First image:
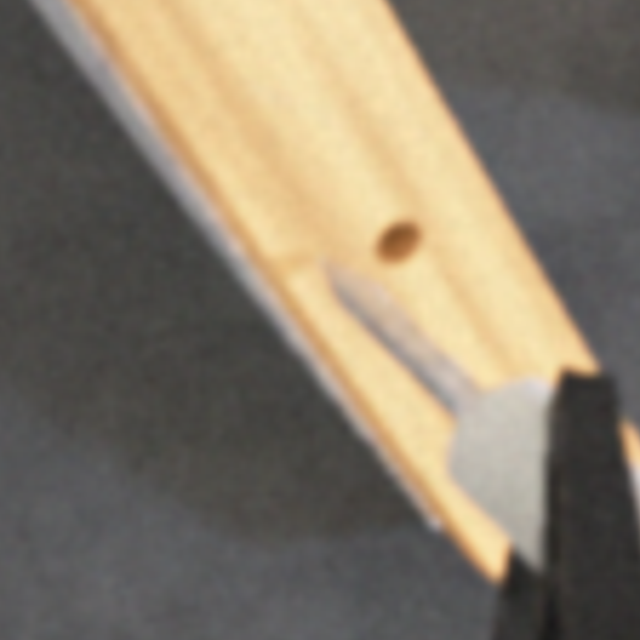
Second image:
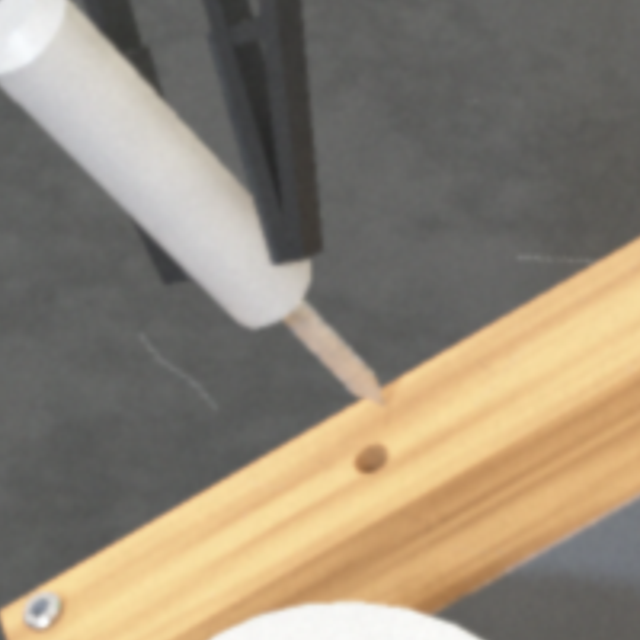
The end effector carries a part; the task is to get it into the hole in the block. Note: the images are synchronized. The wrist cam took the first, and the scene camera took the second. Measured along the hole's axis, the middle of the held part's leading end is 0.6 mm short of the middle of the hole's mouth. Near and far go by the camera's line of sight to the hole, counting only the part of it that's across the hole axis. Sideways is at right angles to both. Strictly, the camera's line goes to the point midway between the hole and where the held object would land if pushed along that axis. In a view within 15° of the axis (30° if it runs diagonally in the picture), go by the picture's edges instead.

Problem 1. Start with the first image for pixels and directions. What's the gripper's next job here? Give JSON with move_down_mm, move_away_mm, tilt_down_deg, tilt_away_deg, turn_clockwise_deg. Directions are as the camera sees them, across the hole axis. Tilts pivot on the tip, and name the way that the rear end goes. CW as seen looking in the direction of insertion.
{"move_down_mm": -5.4, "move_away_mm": 5.2, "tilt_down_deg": 1, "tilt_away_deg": -9, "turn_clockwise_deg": 0}
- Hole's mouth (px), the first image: [398, 243]
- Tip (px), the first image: [320, 259]
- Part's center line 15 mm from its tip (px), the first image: [427, 364]
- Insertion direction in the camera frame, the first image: [-0.54, -0.33, 0.78]
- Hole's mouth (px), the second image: [371, 458]
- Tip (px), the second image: [384, 404]
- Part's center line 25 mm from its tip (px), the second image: [268, 284]
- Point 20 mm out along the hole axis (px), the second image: [298, 347]
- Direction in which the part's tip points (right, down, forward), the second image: [0.53, 0.46, 0.71]
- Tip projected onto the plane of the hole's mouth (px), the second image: [386, 408]
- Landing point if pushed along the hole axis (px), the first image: [317, 256]

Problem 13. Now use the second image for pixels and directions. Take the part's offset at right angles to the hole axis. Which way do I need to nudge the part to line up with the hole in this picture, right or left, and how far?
Left, 4.6 mm

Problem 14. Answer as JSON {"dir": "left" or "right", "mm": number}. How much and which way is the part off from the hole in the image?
{"dir": "right", "mm": 4.6}
